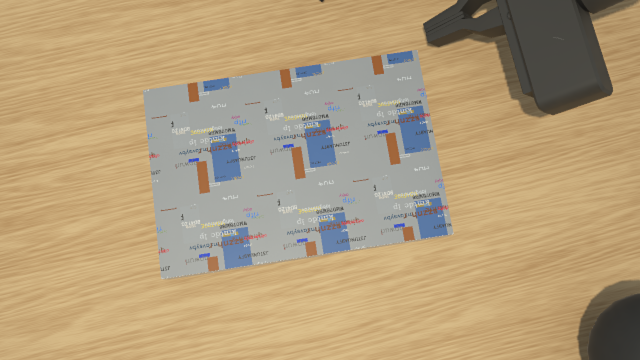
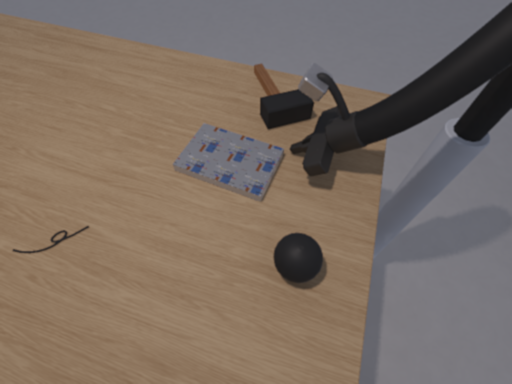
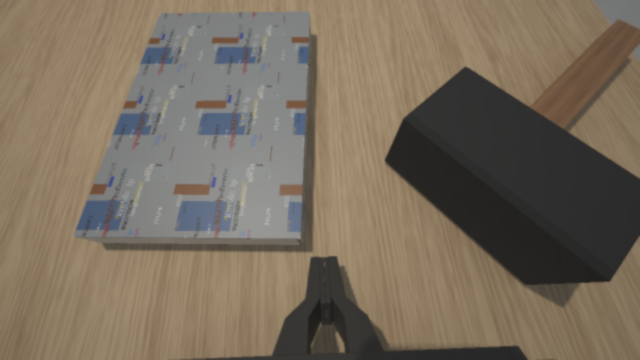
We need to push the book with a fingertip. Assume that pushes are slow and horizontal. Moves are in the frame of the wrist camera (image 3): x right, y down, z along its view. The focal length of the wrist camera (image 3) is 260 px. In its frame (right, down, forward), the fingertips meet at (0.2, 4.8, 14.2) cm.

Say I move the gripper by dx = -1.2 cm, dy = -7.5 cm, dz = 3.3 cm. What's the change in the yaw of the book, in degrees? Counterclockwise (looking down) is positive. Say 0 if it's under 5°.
0
